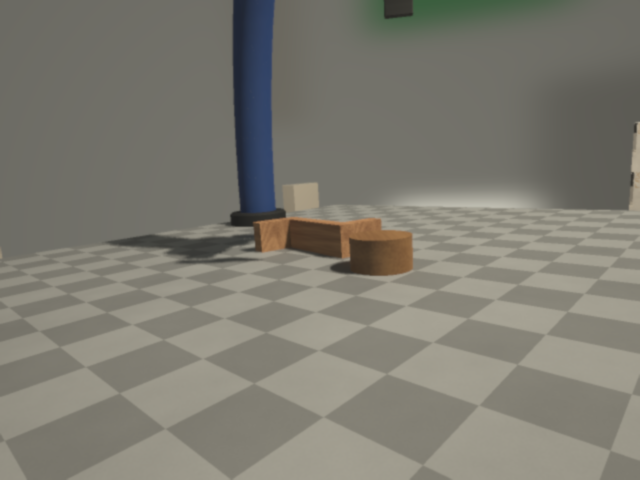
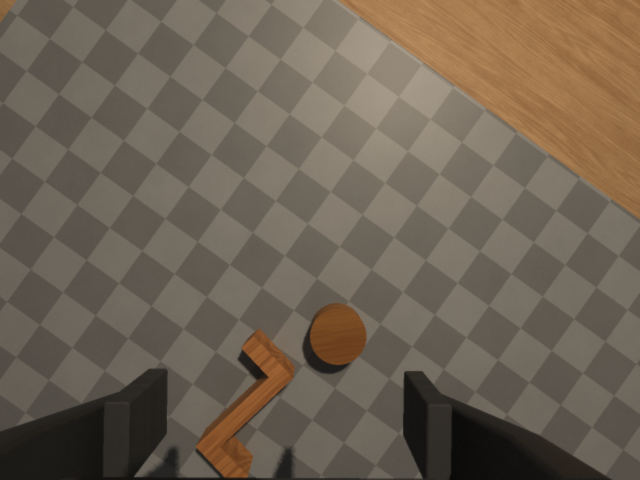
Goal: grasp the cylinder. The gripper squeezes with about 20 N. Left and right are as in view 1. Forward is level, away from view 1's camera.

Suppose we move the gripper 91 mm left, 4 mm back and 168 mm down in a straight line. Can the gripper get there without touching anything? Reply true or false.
true
